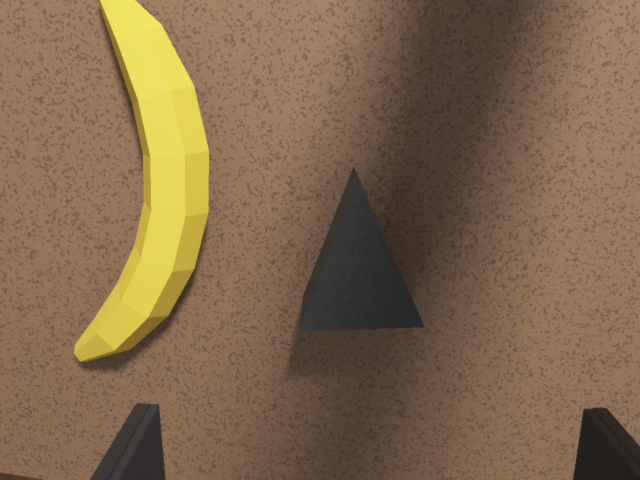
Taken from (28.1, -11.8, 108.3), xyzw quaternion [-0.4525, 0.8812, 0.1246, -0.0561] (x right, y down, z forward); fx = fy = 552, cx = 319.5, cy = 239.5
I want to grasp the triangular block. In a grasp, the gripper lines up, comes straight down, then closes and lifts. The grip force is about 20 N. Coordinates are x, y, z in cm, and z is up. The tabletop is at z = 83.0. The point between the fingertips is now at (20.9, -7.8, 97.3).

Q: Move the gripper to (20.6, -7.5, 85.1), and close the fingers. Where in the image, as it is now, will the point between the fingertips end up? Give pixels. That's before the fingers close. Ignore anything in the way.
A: (348, 284)

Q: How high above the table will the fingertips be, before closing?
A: 2.1 cm

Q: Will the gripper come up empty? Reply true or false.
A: false

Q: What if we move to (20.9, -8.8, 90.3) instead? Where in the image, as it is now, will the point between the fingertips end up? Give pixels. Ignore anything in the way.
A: (377, 310)

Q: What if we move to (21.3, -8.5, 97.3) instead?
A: (385, 420)
